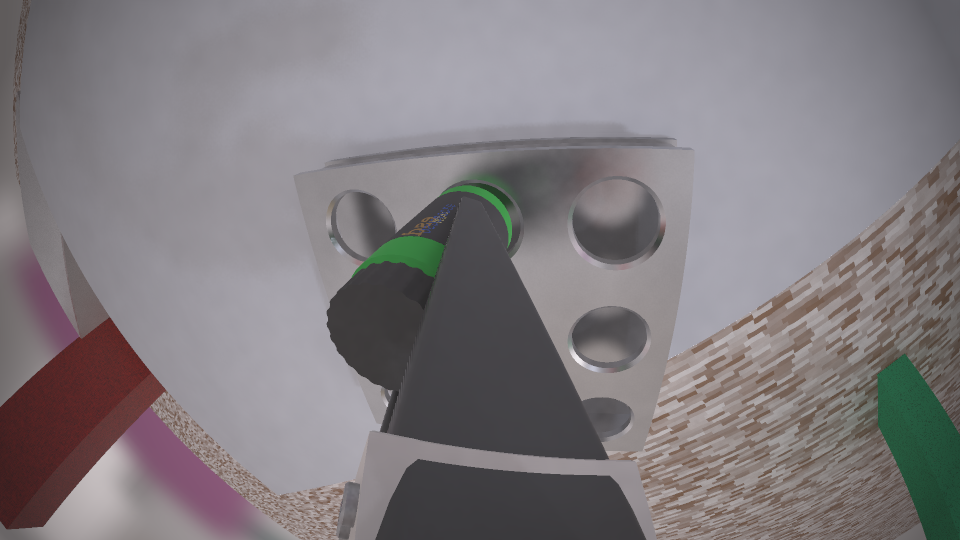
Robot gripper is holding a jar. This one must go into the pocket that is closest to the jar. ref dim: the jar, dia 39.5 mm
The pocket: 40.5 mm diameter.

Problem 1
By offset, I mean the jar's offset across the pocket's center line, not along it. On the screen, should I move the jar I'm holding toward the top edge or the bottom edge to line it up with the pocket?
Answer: bottom
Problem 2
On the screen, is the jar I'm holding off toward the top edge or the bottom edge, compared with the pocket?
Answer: top
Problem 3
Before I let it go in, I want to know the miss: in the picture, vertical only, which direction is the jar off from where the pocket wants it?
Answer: Up
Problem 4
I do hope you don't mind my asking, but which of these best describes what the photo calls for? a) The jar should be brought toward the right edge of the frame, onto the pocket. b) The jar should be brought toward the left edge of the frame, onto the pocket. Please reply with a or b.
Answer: a
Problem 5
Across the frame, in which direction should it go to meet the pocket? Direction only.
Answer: right
